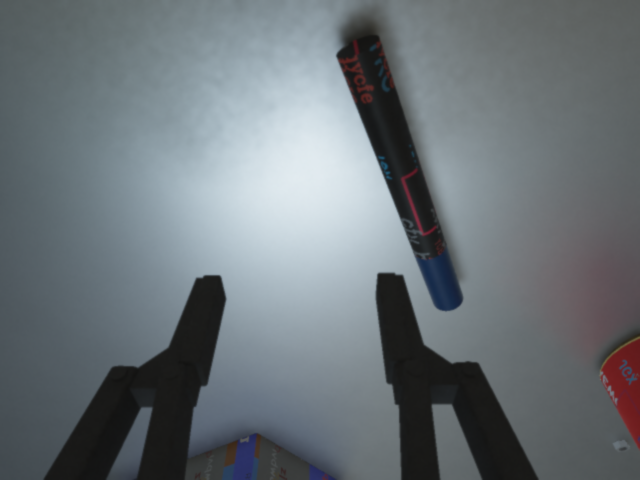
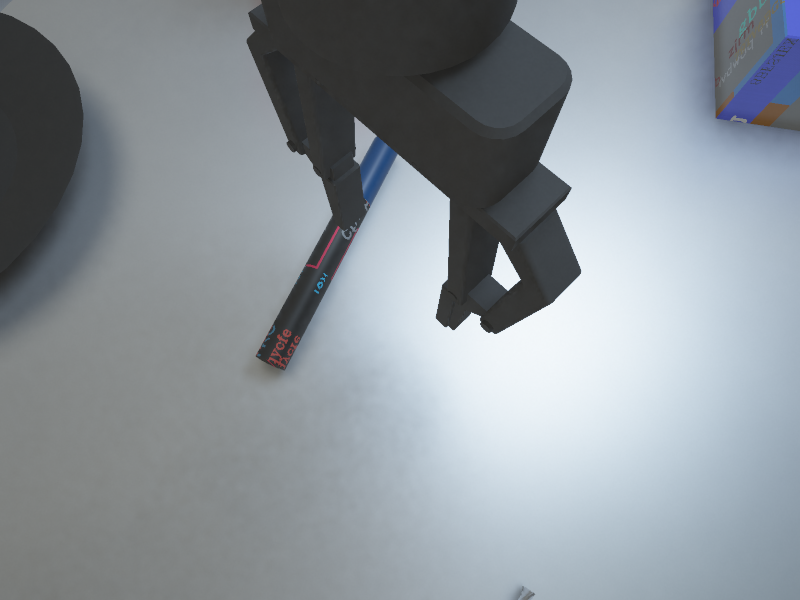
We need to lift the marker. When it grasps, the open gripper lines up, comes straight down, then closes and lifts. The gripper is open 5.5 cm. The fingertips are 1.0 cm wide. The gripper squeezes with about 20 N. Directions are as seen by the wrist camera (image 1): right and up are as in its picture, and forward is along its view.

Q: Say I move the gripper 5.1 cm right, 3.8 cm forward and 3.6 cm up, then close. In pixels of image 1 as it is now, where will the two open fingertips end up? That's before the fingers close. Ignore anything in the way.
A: (355, 196) and (478, 194)

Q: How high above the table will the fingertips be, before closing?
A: 0.4 cm

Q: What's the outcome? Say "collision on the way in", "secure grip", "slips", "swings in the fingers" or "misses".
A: secure grip

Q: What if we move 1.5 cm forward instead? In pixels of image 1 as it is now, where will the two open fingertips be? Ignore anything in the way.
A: (232, 282) and (371, 280)

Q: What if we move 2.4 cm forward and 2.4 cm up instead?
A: (237, 224) and (369, 222)
